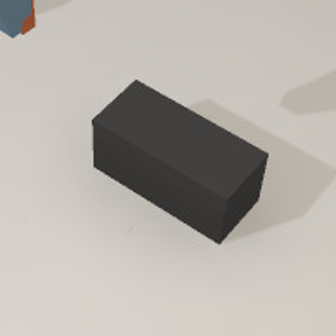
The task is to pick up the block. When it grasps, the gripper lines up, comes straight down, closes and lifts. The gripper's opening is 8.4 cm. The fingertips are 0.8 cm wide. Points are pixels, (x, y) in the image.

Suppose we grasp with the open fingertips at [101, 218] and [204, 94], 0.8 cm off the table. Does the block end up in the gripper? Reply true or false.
true
